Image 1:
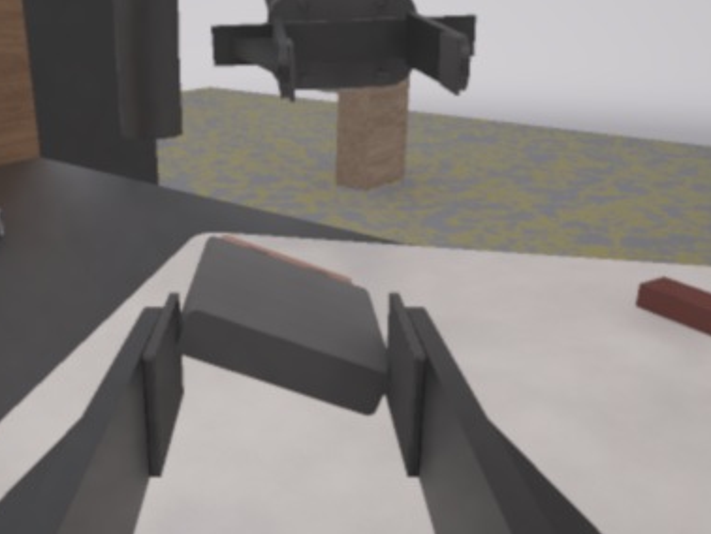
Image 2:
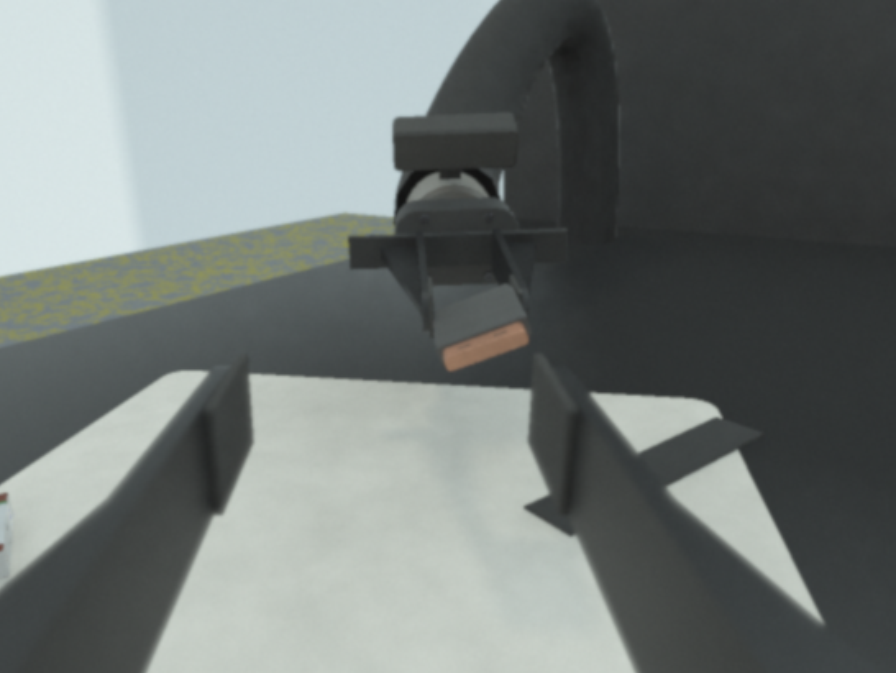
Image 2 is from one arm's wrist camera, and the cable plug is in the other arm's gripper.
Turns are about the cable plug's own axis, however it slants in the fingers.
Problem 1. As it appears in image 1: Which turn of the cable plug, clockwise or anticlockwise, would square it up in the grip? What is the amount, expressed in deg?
anticlockwise, 20.0°
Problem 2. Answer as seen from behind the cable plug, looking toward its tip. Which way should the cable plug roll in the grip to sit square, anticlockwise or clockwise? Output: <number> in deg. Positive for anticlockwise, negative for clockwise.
20.0
